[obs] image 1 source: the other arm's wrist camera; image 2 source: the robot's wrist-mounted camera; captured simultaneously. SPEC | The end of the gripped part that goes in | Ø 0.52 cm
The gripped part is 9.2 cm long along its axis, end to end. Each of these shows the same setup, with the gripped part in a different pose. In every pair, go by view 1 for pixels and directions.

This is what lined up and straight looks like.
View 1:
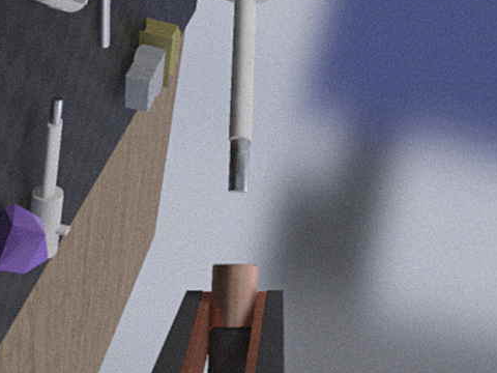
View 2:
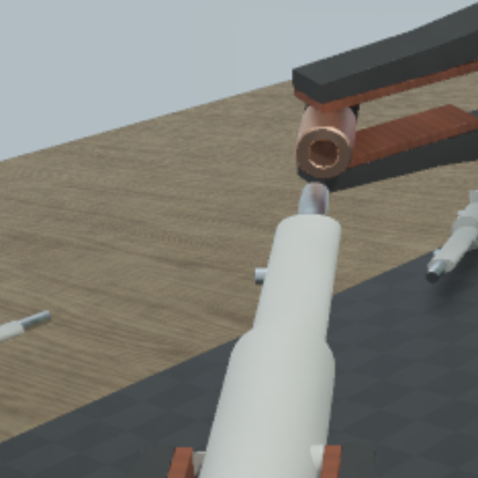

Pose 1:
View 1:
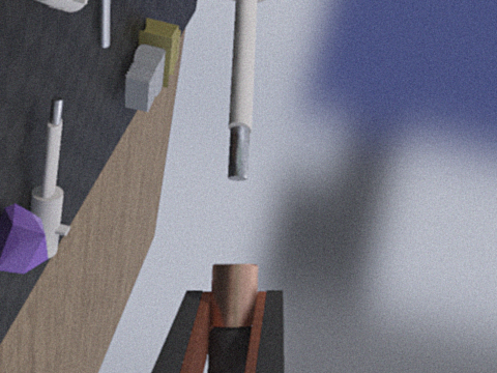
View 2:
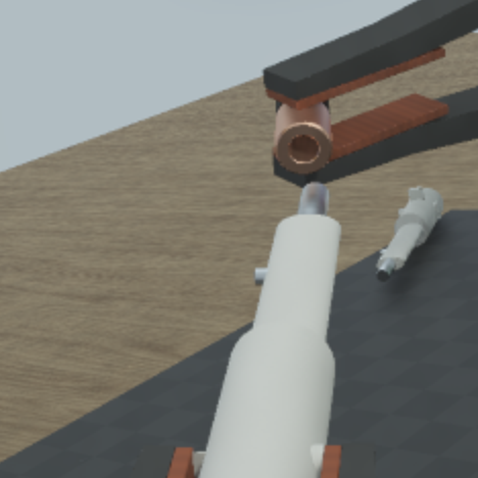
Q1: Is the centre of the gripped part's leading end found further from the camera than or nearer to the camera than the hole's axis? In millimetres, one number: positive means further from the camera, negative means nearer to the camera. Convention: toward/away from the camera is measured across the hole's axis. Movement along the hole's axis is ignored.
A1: -1.9
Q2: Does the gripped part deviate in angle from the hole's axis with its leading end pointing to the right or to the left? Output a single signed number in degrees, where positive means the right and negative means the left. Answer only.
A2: -1
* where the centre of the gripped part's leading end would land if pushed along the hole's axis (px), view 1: (234, 263)

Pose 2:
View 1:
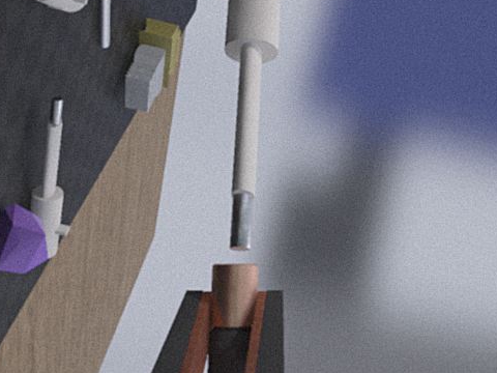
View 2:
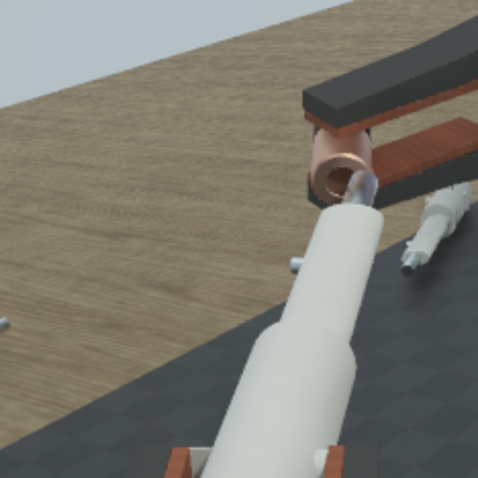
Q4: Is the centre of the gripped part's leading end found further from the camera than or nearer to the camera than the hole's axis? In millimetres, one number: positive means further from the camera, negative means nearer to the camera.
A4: -4.2
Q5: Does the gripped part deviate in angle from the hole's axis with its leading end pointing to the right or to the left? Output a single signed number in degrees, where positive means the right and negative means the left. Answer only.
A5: -1
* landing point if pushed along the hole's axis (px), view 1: (239, 263)

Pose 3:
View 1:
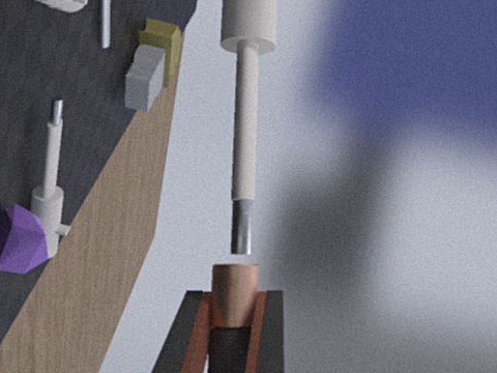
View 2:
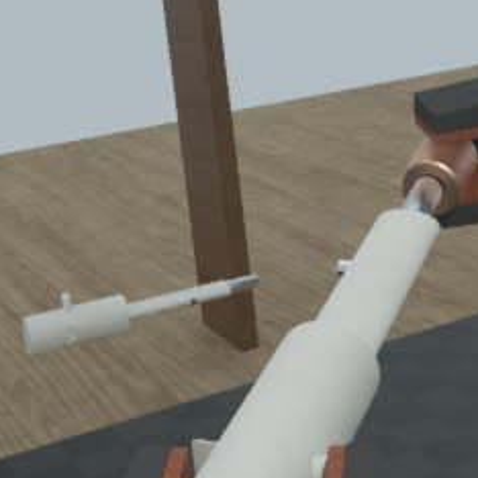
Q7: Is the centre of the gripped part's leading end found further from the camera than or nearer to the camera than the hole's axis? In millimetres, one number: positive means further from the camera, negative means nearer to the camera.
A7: -0.6
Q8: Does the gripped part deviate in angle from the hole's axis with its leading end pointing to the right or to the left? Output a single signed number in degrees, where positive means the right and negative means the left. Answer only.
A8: 0
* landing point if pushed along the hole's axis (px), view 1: (240, 264)

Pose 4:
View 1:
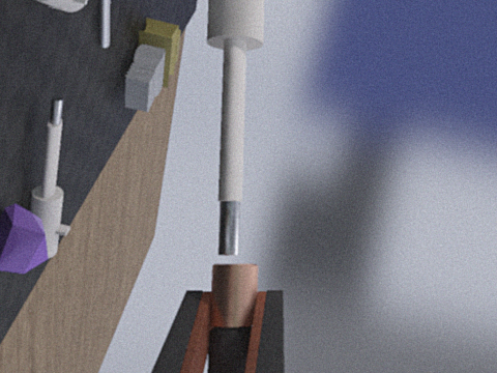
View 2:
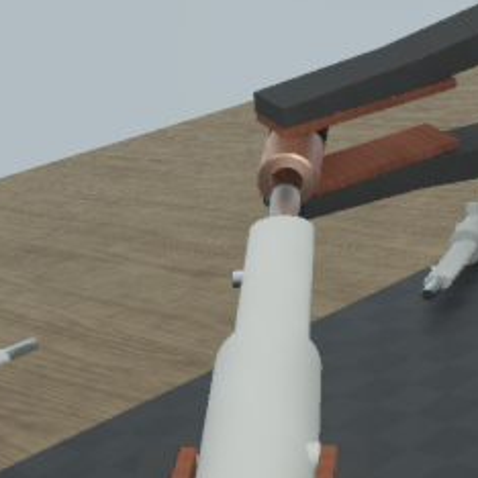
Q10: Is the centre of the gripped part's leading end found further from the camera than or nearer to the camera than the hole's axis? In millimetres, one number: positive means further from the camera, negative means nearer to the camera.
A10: 0.4
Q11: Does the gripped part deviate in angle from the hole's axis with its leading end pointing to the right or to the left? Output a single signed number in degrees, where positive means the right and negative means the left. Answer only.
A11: 0
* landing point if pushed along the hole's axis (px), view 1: (228, 264)
